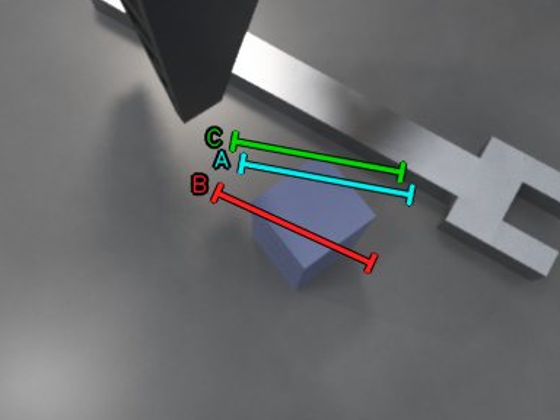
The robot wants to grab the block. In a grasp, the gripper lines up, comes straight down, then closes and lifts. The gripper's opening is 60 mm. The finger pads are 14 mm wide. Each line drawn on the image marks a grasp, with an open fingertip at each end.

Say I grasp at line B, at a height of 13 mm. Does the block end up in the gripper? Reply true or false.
true
